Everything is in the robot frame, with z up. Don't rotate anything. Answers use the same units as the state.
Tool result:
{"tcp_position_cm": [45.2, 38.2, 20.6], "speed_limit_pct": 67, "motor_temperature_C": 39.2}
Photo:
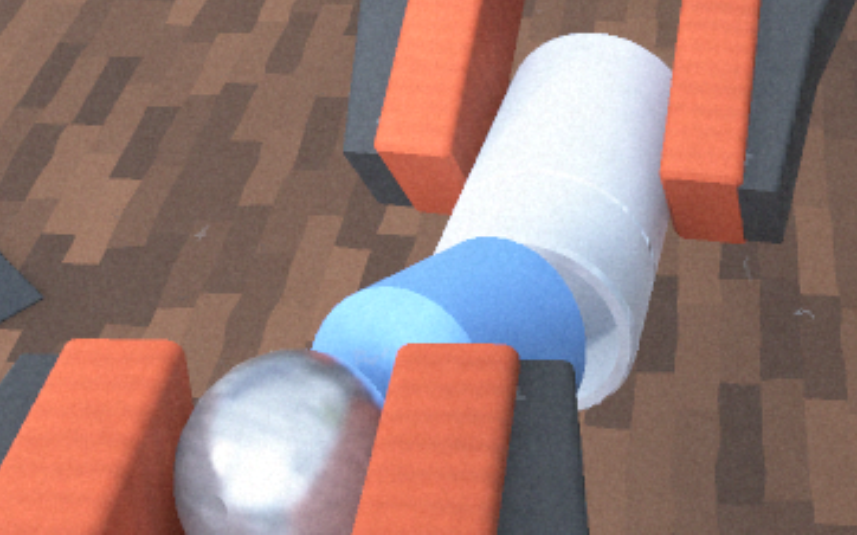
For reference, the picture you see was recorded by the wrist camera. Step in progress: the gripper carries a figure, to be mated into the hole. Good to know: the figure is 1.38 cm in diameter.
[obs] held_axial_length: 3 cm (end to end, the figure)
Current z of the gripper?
20.6 cm

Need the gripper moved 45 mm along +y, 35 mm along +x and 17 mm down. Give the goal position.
[48.7, 42.7, 18.9]
